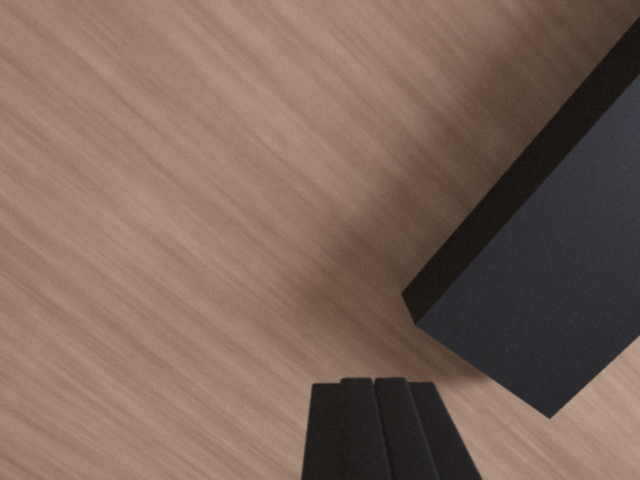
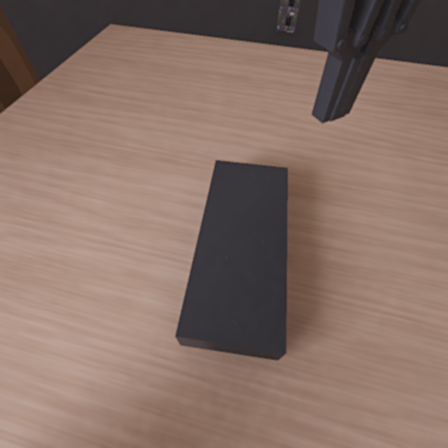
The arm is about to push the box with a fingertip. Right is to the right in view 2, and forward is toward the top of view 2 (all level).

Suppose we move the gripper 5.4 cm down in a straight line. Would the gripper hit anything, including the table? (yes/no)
no
